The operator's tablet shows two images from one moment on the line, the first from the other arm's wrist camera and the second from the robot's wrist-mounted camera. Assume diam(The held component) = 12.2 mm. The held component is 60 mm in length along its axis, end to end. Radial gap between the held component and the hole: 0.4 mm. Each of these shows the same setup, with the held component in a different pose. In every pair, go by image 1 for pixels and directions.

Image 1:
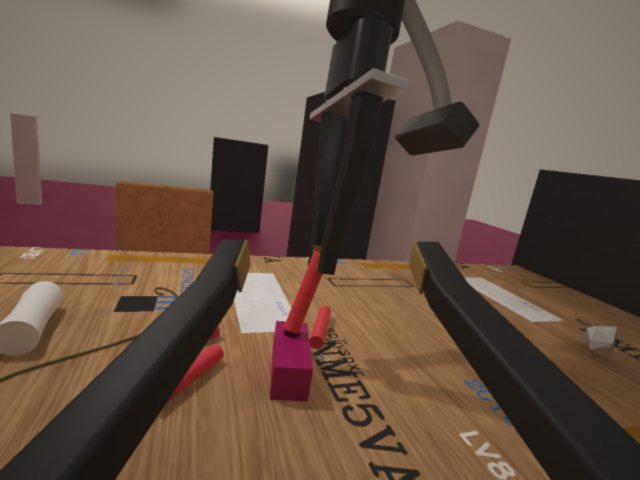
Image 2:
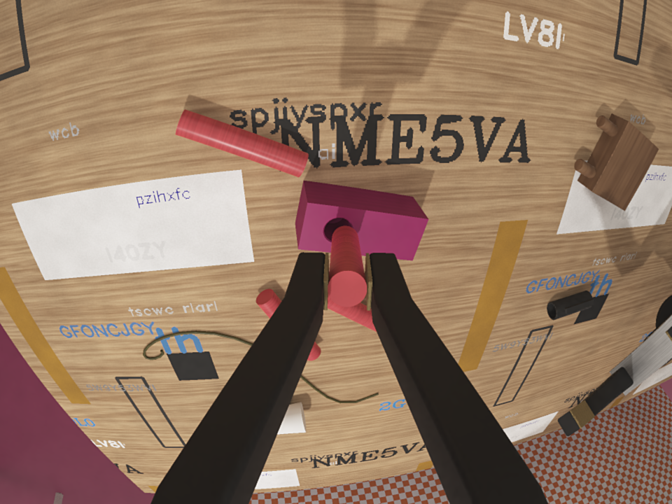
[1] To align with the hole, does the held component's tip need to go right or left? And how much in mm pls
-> right, 1.2 mm

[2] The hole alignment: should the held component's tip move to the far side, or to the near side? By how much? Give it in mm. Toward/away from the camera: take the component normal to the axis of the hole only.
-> far side, 3.1 mm

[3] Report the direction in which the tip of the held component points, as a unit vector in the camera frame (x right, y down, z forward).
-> [-0.38, 0.93, -0.01]

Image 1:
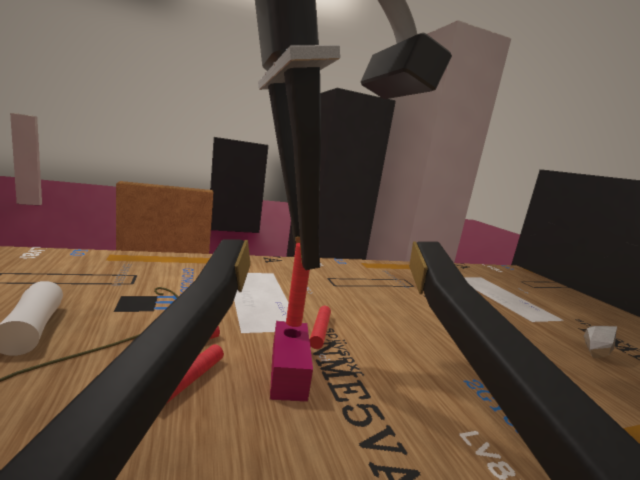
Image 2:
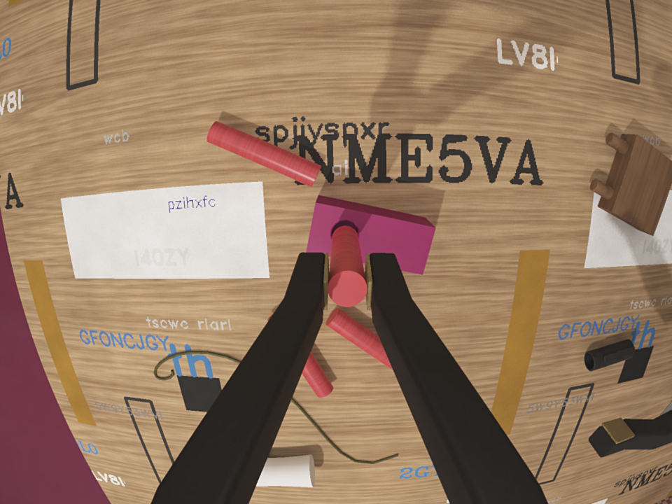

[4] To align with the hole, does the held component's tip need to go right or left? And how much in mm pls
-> 0.0 mm

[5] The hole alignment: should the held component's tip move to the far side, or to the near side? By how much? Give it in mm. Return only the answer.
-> 0.0 mm

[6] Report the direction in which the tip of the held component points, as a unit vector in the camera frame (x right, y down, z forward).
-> [-0.14, 0.96, 0.25]
